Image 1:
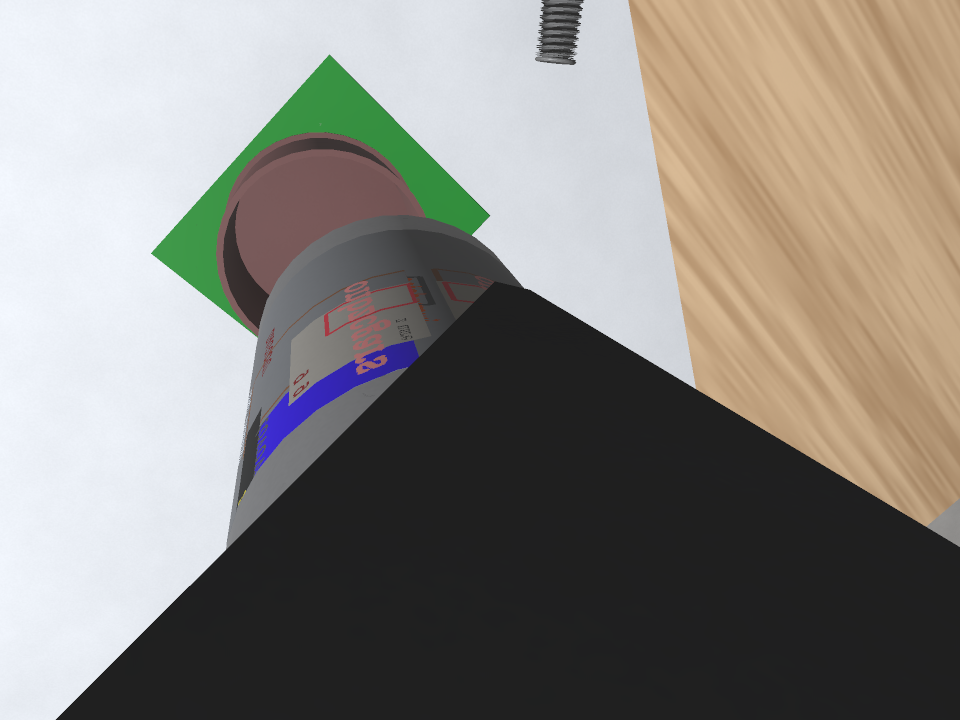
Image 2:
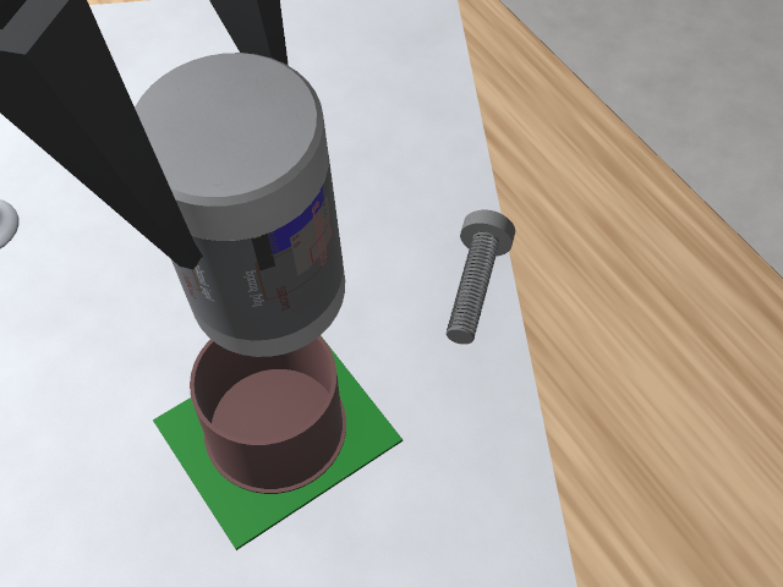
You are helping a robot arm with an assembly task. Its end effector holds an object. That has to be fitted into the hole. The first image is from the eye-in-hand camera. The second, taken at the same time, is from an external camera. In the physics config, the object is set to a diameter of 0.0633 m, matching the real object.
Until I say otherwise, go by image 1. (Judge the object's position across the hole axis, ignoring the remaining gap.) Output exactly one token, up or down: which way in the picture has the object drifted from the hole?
down
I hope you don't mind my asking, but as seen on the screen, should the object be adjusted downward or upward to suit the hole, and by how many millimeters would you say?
Upward, 3.3 mm
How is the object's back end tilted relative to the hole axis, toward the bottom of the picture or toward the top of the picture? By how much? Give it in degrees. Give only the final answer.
down, 3.2 deg
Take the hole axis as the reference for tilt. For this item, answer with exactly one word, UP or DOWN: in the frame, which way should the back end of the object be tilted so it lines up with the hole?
UP
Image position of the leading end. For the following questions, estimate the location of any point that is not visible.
[397, 345]
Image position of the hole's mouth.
[328, 259]
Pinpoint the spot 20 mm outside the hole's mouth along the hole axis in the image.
[330, 273]
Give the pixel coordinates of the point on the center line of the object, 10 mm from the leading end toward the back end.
[401, 362]
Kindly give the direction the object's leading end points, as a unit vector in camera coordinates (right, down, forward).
[-0.20, -0.38, 0.90]
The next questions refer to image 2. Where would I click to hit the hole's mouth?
[263, 377]
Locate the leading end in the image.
[268, 289]
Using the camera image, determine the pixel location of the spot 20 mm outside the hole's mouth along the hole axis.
[258, 357]
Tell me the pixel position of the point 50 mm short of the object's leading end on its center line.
[250, 220]
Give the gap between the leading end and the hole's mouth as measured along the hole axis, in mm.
84.1 mm
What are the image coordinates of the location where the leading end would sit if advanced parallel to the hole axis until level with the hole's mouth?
[288, 387]
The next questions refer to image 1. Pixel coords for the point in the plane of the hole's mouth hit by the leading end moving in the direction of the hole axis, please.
[368, 267]
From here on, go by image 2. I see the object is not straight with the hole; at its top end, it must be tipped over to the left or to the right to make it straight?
It must be tipped to the right.
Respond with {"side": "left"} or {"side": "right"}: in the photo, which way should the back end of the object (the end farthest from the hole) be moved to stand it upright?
{"side": "right"}
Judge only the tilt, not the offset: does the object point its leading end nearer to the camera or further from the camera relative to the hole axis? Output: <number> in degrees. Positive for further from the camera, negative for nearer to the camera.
2.7
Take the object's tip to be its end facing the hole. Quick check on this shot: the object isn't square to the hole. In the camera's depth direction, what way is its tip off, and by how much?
Away from the camera, 2.7°
